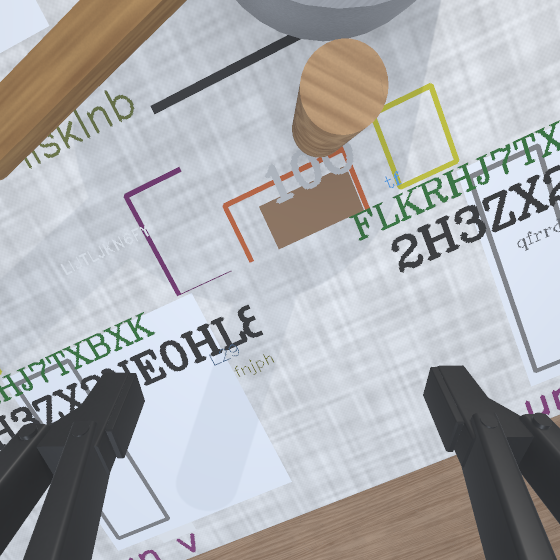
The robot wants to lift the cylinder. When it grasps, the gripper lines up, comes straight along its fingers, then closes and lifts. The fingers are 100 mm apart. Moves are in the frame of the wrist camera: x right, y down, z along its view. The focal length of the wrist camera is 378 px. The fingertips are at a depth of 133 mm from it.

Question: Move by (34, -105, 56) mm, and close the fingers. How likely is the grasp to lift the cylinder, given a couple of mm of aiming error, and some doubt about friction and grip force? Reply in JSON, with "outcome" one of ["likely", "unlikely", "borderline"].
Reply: {"outcome": "borderline"}

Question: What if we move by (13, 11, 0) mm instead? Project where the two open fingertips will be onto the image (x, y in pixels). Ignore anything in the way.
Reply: (177, 416) and (462, 410)
